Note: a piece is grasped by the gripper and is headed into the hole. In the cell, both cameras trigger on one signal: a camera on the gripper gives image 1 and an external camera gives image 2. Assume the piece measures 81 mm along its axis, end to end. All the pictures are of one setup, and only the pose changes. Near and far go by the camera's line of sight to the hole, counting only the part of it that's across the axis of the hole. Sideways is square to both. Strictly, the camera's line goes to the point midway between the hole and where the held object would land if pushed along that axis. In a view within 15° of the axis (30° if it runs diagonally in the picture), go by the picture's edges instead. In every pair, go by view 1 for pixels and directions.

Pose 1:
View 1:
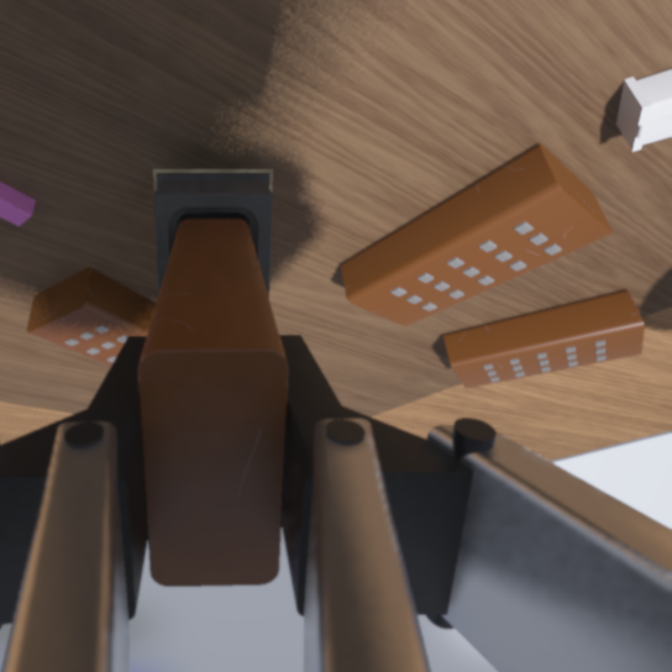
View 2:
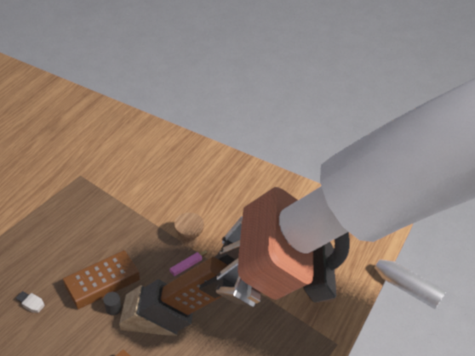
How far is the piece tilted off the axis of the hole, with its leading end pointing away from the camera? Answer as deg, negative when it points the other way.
0.0

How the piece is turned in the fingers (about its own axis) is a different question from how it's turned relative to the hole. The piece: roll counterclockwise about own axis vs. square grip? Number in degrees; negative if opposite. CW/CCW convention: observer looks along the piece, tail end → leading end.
0.0

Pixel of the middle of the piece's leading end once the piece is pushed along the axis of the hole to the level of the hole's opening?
(213, 284)

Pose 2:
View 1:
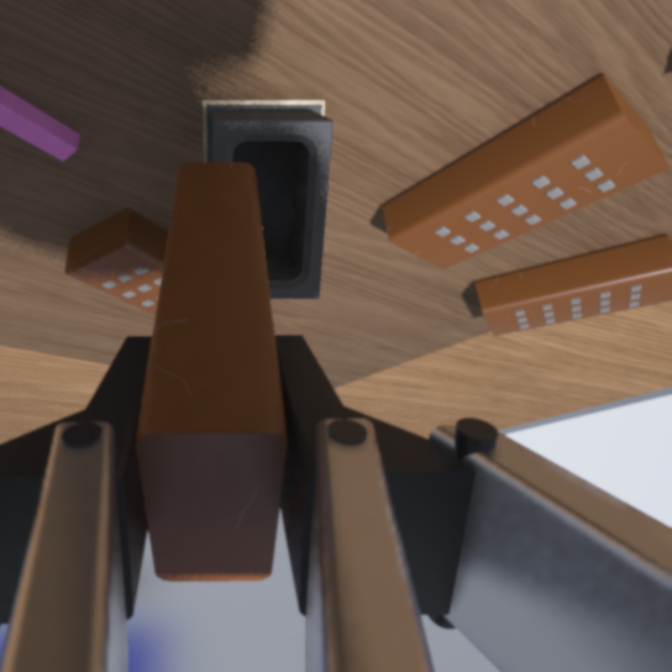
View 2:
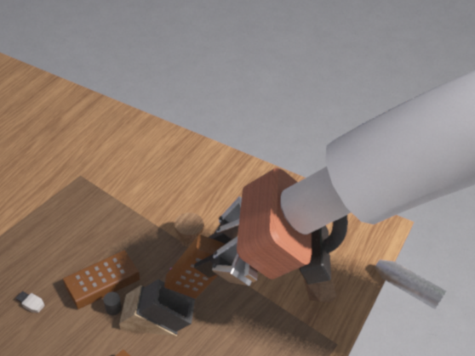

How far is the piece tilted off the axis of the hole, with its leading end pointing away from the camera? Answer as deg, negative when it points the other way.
-13.5

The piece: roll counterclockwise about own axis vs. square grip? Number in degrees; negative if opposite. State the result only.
0.1

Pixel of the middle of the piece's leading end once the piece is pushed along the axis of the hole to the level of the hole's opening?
(217, 221)

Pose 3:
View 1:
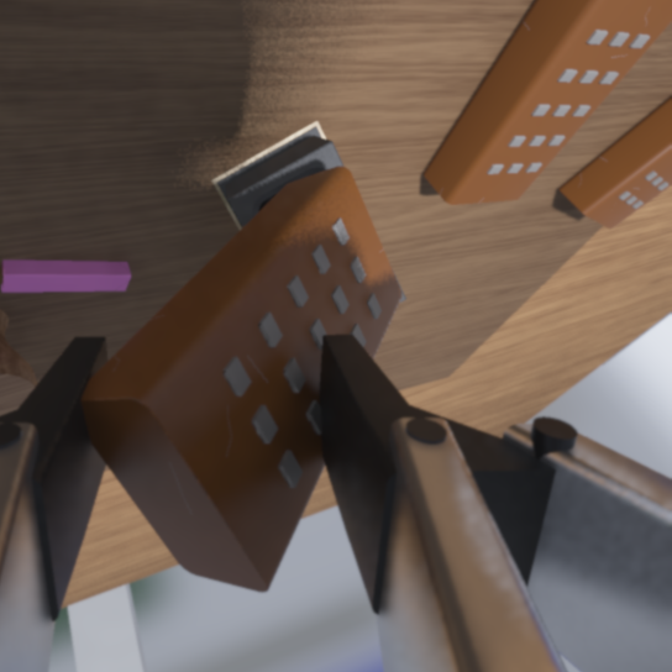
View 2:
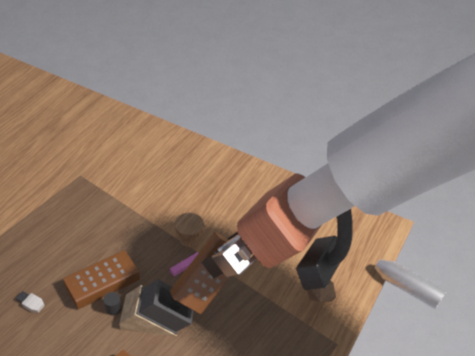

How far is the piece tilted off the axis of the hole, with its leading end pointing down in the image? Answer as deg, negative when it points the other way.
-16.0

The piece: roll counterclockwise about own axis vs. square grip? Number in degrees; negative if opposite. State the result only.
31.9

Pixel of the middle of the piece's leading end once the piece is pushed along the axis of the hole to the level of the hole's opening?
(331, 230)

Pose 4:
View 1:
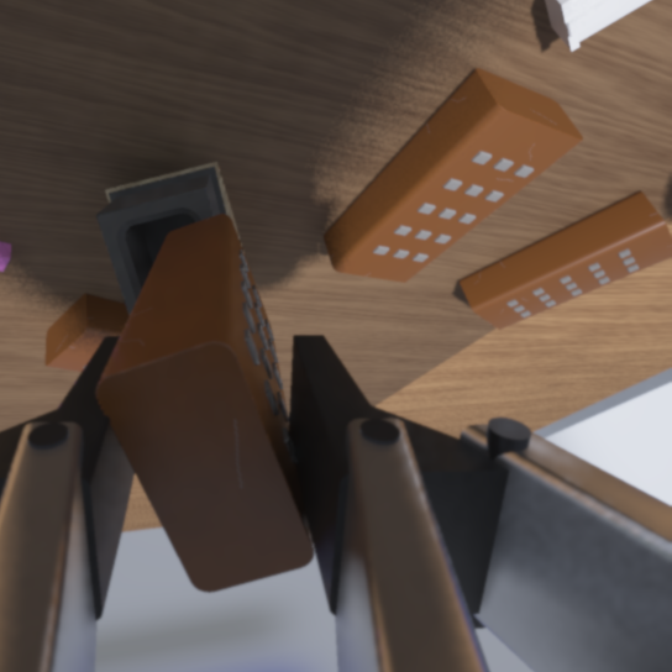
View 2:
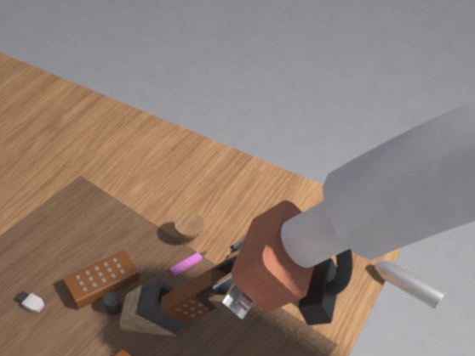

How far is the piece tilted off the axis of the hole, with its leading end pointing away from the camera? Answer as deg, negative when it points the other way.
0.3

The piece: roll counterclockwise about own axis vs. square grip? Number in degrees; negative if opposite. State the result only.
20.3

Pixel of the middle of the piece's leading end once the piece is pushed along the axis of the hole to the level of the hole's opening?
(220, 280)

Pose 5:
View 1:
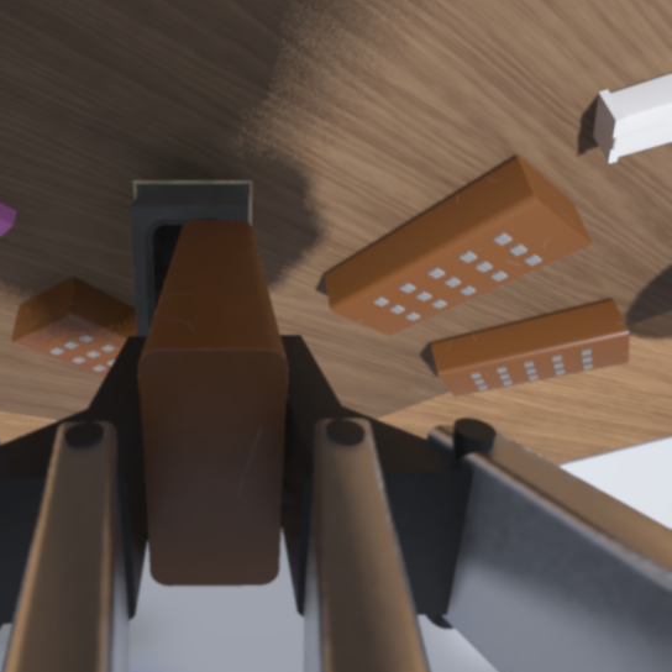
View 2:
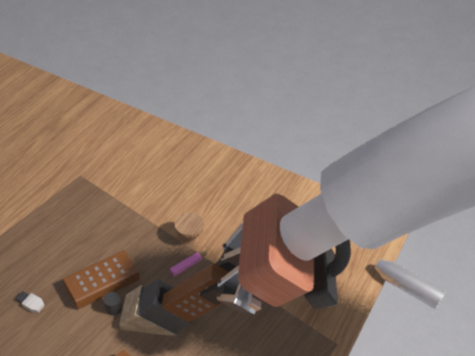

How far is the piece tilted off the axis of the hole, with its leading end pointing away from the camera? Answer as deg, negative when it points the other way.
-0.2

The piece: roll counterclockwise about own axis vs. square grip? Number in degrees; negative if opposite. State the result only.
0.0

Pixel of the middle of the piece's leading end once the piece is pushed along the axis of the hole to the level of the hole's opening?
(217, 286)

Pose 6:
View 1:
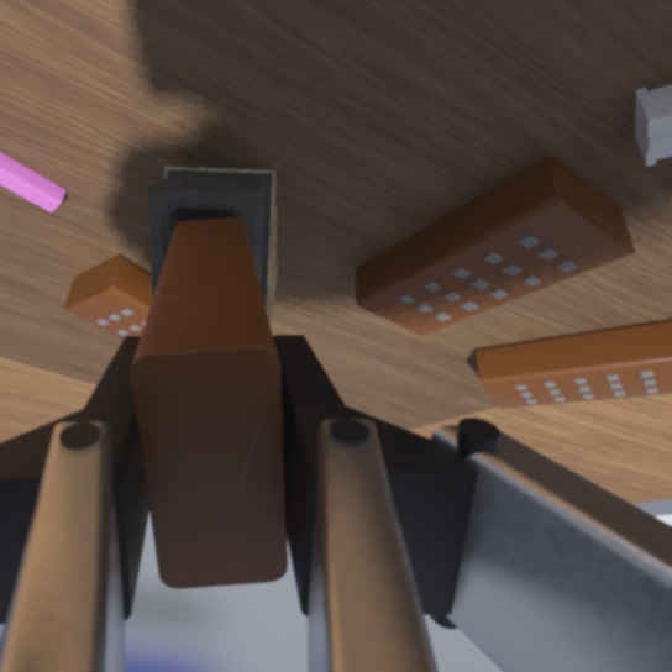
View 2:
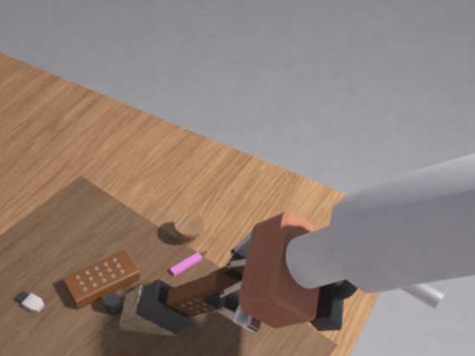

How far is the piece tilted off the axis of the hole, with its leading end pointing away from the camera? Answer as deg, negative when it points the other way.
5.4

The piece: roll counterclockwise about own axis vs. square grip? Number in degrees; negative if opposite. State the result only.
4.0

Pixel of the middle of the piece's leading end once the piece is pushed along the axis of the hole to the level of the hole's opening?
(221, 273)
